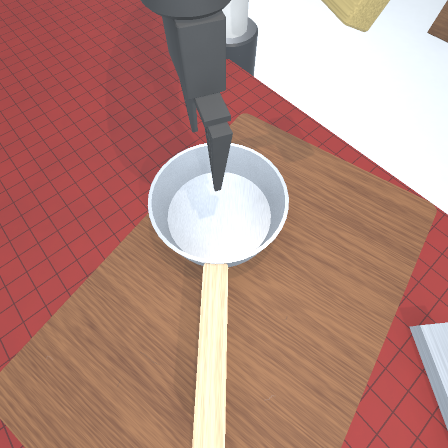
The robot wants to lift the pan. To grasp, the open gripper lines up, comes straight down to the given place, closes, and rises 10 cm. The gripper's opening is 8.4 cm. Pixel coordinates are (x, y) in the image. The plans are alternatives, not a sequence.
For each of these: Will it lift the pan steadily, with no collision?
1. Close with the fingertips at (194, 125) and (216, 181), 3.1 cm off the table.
No
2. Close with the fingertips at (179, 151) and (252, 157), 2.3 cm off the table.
No
